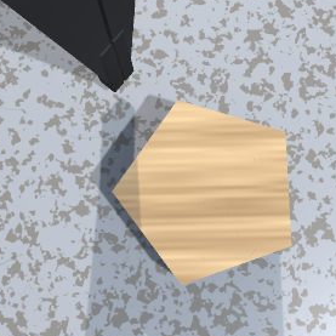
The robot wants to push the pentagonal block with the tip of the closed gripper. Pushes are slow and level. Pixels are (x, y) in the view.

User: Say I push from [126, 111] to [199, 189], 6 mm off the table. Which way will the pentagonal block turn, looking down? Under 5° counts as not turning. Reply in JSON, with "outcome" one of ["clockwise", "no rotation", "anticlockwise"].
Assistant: {"outcome": "no rotation"}
